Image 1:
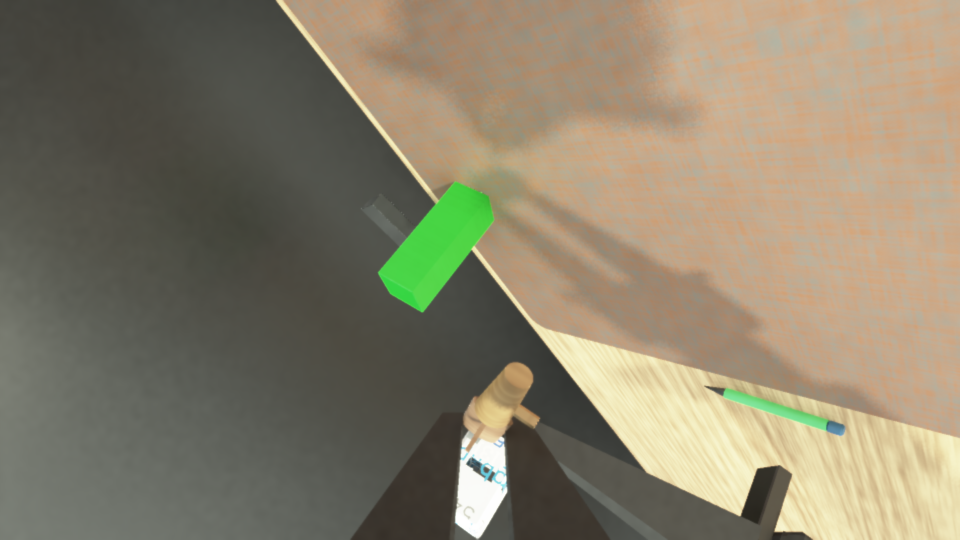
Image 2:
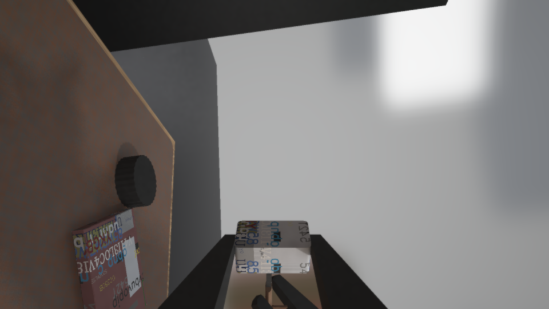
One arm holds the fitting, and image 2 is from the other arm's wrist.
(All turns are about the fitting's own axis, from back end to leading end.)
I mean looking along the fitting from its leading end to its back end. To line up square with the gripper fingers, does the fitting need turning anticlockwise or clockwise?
Clockwise

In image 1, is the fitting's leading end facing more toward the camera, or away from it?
Away
